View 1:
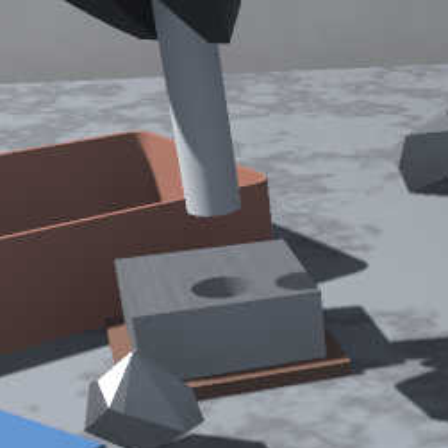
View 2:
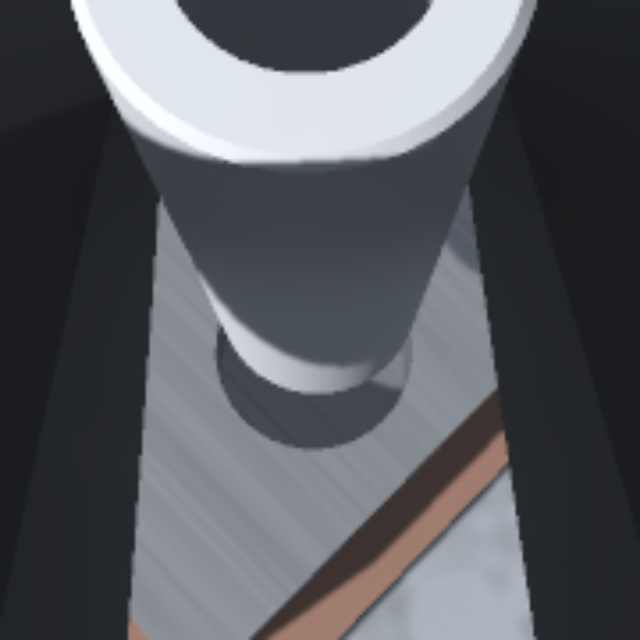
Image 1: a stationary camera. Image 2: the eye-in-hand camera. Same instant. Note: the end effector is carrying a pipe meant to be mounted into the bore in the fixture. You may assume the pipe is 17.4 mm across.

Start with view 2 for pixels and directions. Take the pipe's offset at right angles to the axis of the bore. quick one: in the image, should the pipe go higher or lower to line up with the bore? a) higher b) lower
b

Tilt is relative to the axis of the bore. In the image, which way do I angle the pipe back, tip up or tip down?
Tip down

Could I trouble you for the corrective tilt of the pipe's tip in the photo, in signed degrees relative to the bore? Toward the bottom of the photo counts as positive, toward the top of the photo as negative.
+2°

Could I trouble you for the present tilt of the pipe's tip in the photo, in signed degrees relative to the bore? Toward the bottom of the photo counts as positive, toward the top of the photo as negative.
-2°
